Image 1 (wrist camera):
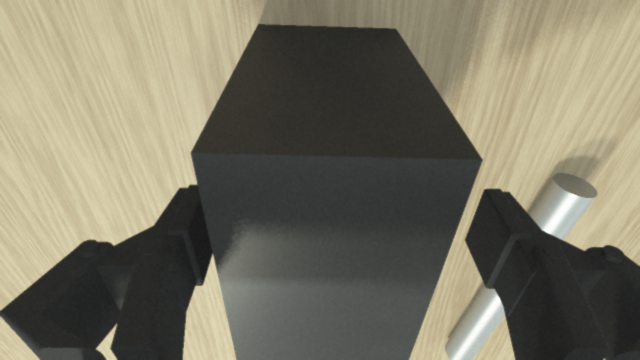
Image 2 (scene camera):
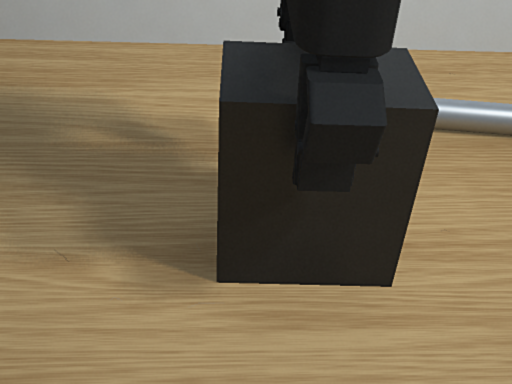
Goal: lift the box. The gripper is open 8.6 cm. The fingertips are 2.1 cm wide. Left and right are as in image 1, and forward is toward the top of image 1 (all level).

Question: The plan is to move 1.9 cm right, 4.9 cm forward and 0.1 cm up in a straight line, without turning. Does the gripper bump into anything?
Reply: Yes.
